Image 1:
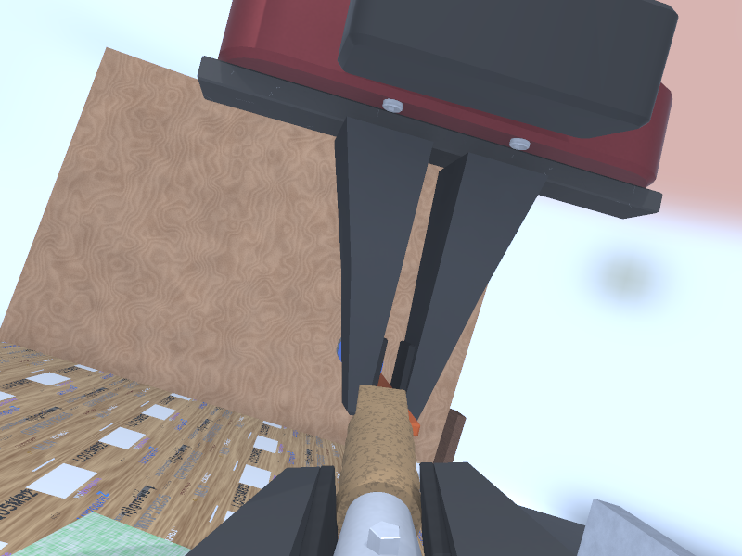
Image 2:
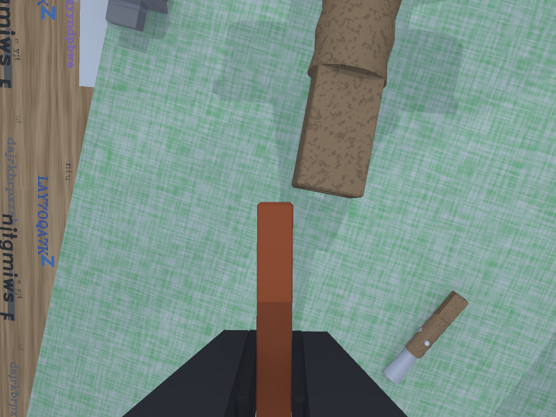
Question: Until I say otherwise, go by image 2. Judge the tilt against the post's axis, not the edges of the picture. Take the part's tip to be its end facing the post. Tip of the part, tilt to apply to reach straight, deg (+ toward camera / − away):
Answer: -5°

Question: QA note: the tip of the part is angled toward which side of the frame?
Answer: Left

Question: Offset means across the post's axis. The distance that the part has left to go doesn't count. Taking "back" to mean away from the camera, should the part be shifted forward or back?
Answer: back

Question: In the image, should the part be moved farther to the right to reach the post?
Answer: No
